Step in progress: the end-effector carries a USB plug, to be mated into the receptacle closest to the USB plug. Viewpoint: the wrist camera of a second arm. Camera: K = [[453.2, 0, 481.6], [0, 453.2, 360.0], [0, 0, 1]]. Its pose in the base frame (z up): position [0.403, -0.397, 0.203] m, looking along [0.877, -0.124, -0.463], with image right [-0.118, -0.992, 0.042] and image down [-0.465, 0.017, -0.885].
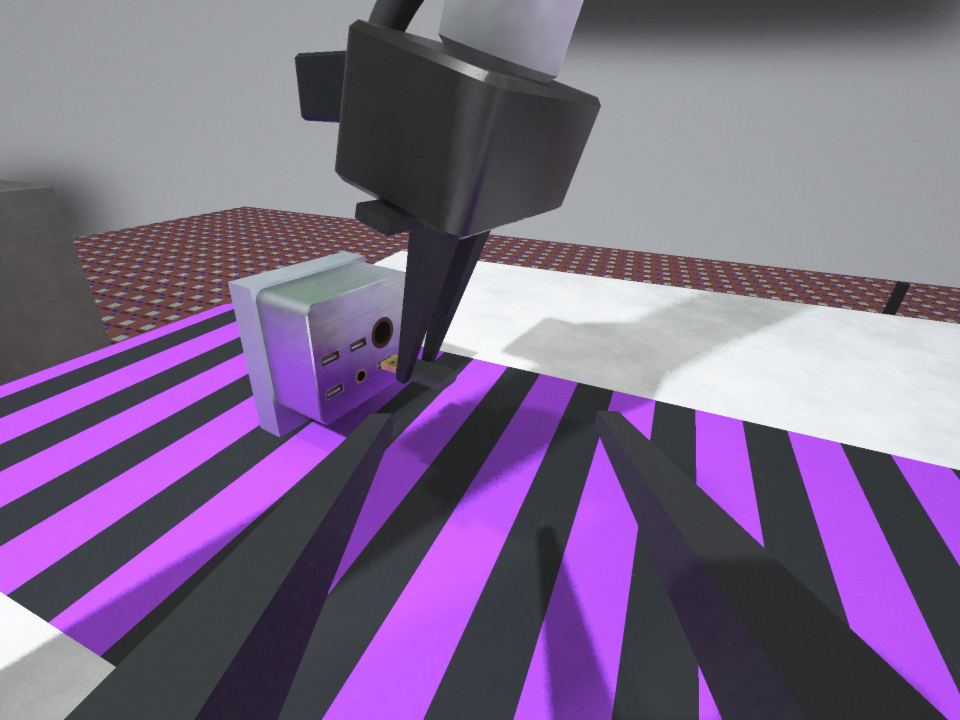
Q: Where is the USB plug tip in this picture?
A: (388, 361)
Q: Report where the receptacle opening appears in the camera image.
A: (358, 344)
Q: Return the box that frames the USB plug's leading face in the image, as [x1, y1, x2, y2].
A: [380, 354, 395, 369]
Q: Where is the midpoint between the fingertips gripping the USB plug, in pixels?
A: (414, 373)
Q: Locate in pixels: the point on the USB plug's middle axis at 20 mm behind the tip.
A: (416, 370)
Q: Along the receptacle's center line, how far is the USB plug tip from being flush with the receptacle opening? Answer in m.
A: 0.023 m
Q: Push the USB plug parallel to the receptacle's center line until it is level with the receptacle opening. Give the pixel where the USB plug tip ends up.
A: (358, 351)
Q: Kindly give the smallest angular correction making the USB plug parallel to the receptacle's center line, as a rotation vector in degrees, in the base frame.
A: [2, -1, 0]
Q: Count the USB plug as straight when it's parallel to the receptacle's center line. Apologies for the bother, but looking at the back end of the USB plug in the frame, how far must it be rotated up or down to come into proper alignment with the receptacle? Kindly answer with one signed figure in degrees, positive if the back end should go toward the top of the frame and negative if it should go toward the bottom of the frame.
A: -2°
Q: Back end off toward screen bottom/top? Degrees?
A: Toward screen top, 2°
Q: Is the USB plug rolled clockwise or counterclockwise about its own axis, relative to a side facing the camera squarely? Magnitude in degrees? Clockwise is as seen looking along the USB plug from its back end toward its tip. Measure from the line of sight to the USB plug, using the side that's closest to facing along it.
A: 34 degrees counterclockwise
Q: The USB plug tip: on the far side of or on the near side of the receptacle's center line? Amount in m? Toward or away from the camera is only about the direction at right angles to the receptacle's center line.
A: 0.002 m to the far side
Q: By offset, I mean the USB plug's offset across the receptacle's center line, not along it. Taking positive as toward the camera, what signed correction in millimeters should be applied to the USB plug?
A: +2 mm
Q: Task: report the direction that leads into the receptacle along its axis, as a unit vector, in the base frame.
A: [0.61, 0.80, 0.00]
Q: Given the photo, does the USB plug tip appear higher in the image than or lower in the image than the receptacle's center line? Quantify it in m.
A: 0.004 m lower
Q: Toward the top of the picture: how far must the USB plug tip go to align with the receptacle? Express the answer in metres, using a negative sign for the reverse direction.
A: 0.004
